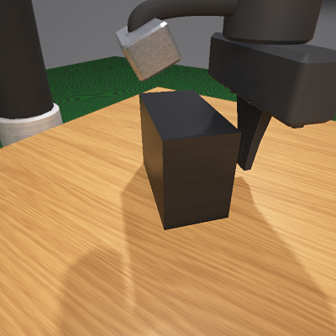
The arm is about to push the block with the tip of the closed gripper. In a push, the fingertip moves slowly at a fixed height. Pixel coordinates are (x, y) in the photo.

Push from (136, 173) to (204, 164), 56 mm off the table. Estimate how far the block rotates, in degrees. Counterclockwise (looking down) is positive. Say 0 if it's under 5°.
28
